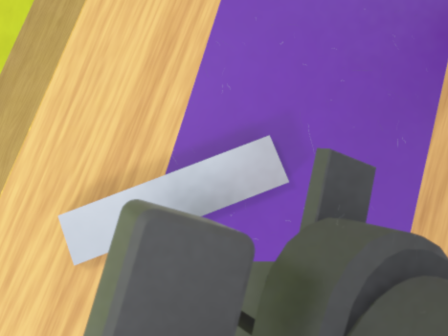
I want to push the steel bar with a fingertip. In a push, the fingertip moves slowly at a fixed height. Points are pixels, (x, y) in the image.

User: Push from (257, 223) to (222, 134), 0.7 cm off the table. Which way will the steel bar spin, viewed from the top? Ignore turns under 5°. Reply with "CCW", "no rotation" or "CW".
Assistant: CCW
